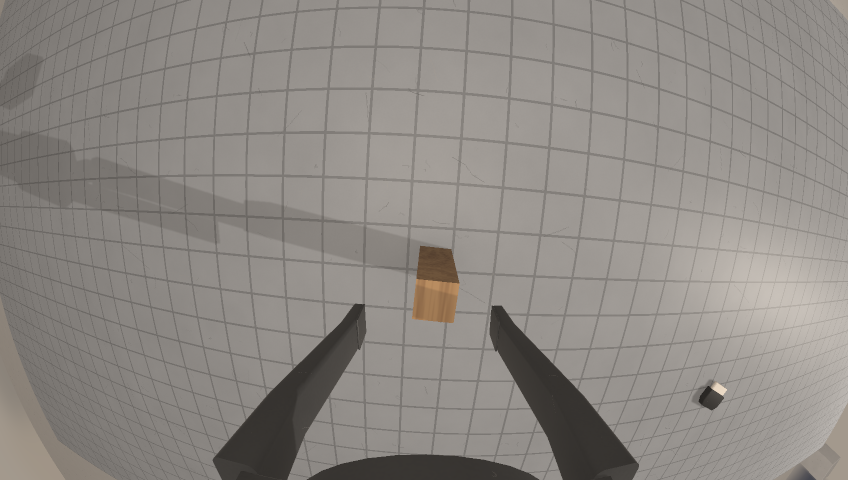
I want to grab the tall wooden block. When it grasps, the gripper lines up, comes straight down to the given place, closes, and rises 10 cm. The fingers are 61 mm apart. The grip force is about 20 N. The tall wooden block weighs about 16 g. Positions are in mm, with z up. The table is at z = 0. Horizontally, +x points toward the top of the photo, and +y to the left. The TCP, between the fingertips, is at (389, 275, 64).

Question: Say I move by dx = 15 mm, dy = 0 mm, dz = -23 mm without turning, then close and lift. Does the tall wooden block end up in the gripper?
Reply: Yes
